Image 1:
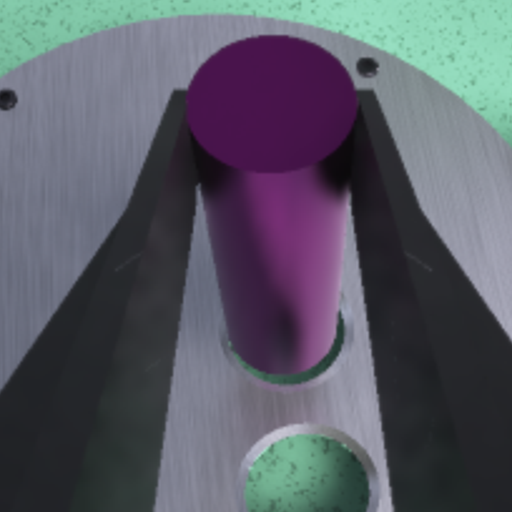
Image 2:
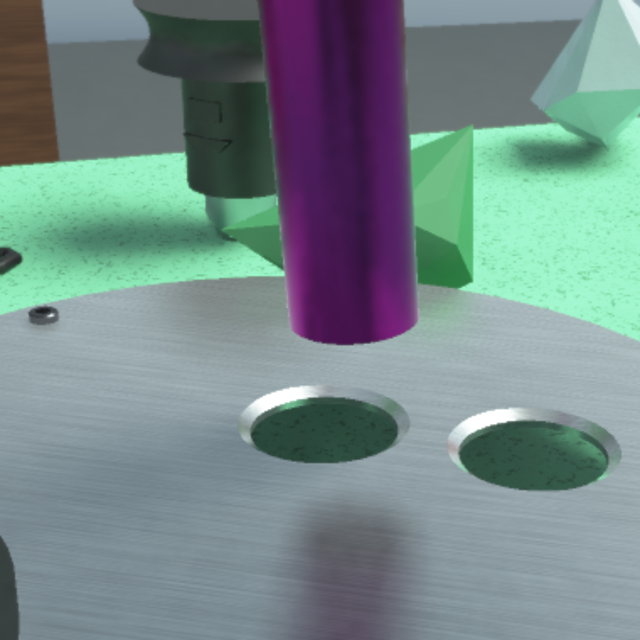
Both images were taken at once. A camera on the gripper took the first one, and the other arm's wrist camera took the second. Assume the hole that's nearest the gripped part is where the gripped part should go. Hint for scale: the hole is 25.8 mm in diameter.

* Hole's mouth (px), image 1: (286, 327)
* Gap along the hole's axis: 21.0 mm
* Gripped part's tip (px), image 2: (354, 318)

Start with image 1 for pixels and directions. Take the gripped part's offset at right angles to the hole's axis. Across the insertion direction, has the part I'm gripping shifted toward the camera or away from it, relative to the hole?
It has shifted toward the camera.

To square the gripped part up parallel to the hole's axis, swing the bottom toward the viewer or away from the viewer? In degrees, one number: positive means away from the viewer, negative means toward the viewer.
3

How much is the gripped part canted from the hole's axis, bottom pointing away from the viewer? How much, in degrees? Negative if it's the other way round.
-3
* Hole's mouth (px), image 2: (324, 422)
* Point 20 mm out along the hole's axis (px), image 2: (322, 315)
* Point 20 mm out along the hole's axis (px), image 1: (287, 296)

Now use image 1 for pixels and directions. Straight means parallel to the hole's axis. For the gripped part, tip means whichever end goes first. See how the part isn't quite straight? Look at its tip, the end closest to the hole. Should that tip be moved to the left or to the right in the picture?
Left

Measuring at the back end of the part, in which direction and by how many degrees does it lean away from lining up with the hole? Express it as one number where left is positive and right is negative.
+2°
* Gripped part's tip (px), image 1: (281, 324)
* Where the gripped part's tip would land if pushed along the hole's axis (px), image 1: (281, 354)
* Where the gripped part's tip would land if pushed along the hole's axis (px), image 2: (354, 431)

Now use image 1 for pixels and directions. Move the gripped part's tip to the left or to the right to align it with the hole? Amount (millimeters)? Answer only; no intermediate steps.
Right, 1.0 mm
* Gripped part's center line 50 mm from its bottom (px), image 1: (275, 199)
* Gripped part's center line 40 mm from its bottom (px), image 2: (336, 74)

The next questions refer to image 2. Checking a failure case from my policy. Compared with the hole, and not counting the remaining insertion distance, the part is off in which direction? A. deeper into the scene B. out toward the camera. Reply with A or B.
B
